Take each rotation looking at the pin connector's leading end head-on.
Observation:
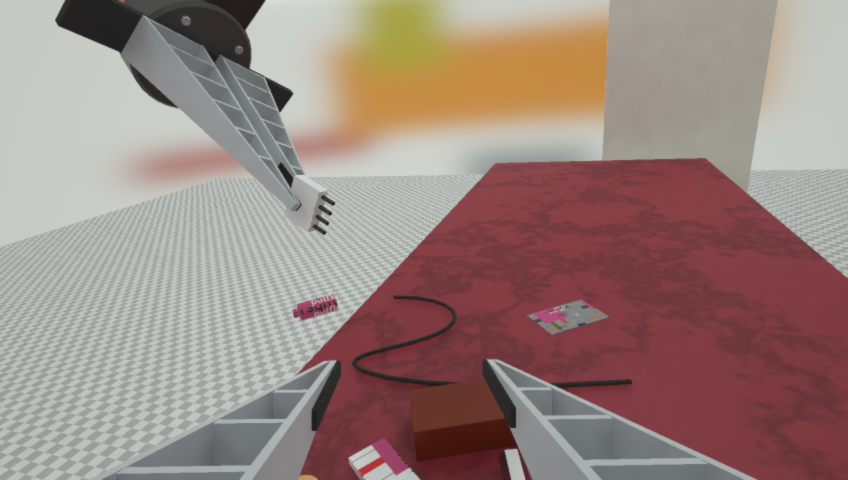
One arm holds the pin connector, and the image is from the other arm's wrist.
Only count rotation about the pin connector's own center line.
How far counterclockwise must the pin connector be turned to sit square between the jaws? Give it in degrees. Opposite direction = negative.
-15
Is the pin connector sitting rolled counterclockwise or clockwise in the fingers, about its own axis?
Counterclockwise
